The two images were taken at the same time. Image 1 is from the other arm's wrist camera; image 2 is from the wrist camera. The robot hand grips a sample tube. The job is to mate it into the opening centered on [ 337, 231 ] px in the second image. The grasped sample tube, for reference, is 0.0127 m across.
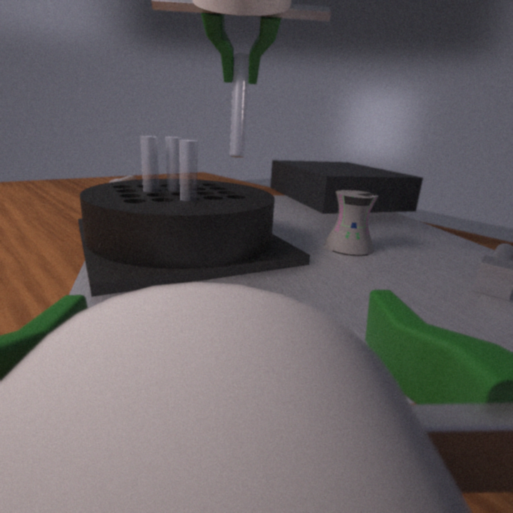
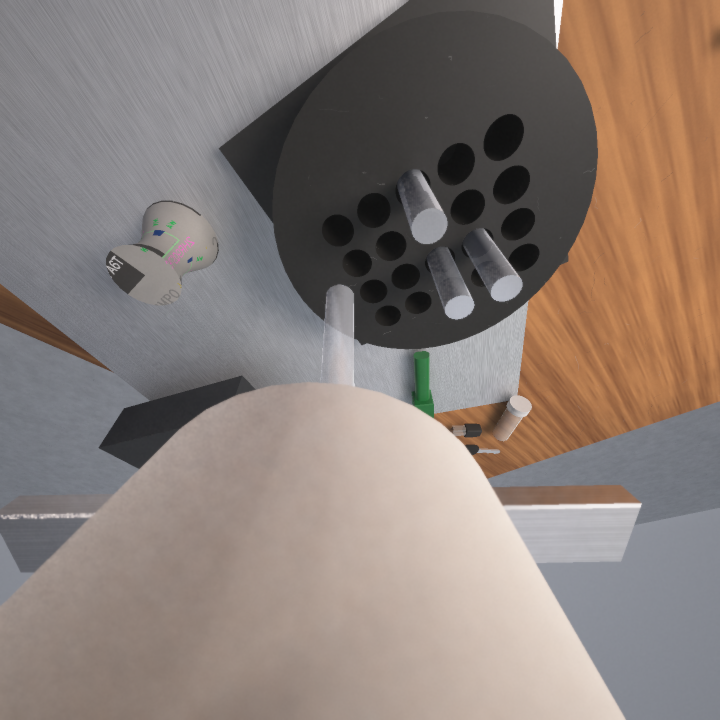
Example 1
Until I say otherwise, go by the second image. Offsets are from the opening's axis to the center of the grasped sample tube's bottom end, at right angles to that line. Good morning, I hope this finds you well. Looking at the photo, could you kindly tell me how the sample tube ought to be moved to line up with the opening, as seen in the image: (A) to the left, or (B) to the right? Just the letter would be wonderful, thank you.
A
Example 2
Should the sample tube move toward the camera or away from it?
toward
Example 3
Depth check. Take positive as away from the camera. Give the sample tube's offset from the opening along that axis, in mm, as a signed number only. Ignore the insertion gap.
+16.6
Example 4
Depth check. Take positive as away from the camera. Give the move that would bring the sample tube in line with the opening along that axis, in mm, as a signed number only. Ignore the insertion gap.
-16.6
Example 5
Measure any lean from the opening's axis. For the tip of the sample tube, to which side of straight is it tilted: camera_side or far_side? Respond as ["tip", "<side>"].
["tip", "camera_side"]
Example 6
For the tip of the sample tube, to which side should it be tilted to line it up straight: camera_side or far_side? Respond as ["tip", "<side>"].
["tip", "far_side"]
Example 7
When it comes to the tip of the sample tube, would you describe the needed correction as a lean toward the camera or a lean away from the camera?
Away
